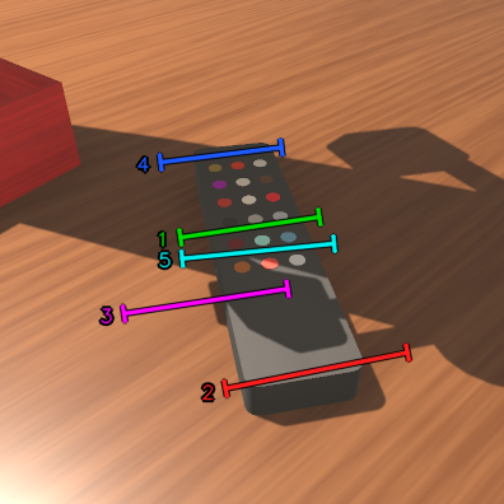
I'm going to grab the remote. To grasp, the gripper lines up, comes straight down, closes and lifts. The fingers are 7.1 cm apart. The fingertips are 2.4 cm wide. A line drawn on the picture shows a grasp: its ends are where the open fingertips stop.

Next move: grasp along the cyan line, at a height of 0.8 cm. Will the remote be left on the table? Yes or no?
No
